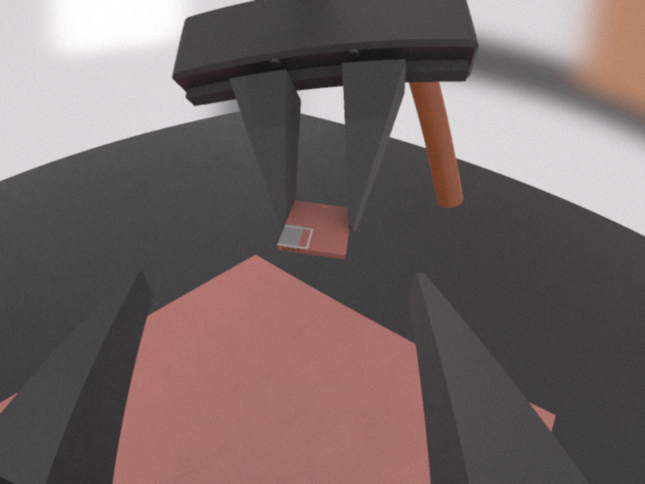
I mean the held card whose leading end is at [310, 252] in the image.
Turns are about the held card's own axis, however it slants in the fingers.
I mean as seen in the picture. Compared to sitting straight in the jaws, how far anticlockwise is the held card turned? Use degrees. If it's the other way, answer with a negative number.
-12
